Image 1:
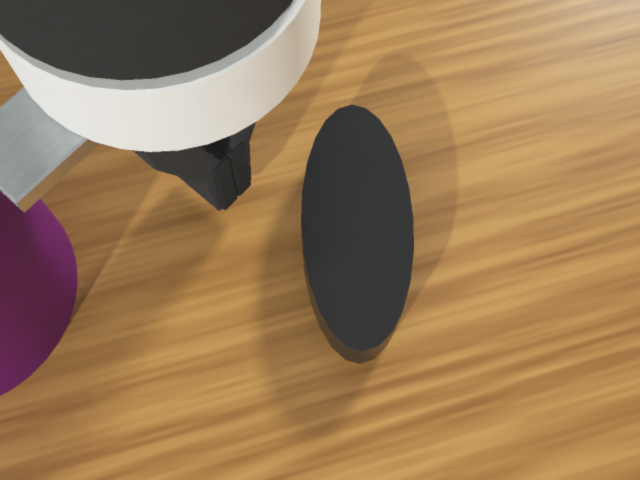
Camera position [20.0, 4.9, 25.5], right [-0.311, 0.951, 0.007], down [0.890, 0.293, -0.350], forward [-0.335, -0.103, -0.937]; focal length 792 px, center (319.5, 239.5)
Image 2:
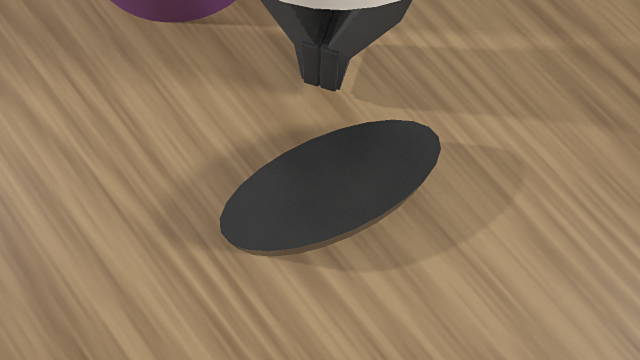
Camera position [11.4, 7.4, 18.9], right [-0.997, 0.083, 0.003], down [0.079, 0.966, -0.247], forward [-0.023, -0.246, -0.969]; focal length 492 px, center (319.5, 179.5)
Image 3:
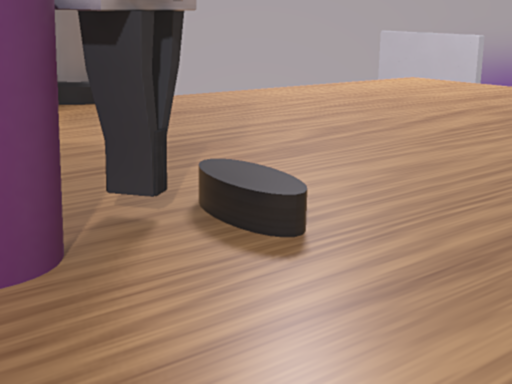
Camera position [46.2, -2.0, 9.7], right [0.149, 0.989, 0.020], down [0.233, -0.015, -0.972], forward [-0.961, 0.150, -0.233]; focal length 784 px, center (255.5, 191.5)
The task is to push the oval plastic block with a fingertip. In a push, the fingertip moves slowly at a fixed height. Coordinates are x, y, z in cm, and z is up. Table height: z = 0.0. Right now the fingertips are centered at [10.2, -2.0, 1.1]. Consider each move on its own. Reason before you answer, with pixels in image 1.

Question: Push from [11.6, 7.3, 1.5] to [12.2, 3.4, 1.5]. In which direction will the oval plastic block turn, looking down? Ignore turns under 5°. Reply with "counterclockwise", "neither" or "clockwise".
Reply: Center of mass: [355, 231]
Path: [470, 291] to [347, 273]
Looking along the push, its line passes 1.7 cm left of the center of mass.
Pushing on the left turns it clockwise.
Answer: clockwise

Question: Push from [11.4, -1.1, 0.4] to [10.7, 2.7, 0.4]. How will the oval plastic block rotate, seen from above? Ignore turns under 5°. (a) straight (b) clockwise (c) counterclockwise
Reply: Center of mass: [355, 231]
Path: [226, 221] to [338, 236]
Looking along the push, its line passes 0.1 cm right of the center of mass.
That leaves almost no lever to turn it.
Answer: a

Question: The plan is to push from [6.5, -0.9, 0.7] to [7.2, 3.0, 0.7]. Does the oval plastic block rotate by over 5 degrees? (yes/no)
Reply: Center of mass: [355, 231]
Path: [278, 100] to [378, 146]
Looking along the push, its line passes 3.3 cm left of the center of mass.
Pushing on the left turns it clockwise.
Answer: yes
